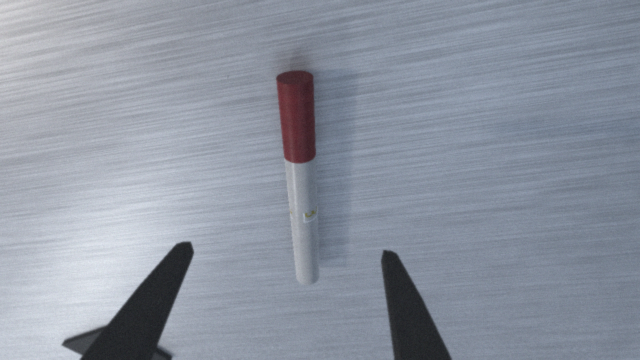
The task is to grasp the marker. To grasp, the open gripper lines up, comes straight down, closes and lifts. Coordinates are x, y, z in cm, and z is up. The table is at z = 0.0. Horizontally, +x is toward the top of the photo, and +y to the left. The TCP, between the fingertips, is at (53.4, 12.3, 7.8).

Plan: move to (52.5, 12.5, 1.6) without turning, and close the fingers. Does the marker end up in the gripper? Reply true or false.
false
